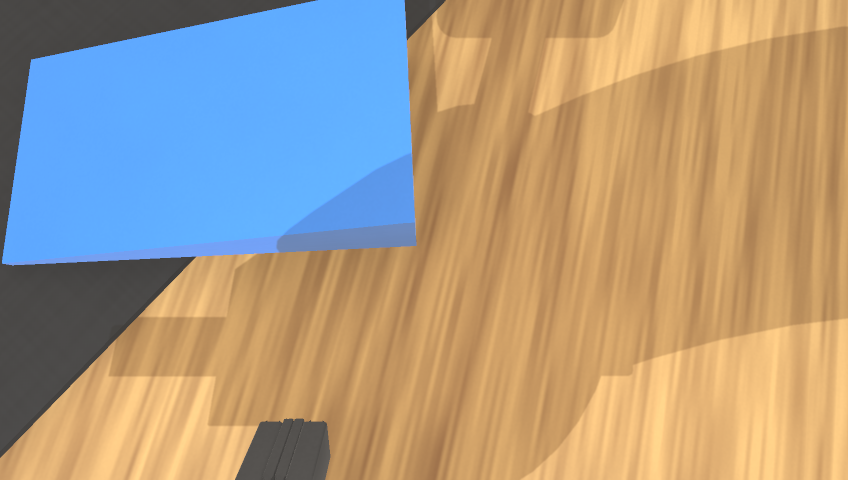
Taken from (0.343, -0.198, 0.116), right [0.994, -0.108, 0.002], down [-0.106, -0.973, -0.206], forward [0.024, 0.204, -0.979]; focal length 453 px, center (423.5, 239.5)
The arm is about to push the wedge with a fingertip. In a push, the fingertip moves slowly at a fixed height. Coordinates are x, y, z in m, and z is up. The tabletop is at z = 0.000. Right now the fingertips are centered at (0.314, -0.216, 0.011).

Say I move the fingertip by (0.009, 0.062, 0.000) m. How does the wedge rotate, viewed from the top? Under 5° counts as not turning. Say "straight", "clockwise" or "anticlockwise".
anticlockwise
